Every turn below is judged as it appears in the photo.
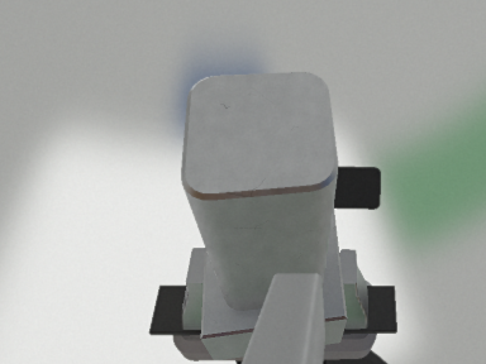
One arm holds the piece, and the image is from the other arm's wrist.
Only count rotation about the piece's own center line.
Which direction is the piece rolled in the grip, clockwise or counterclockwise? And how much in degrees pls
Counterclockwise, 7°
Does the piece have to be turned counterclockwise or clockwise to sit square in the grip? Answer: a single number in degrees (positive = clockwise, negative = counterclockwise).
7
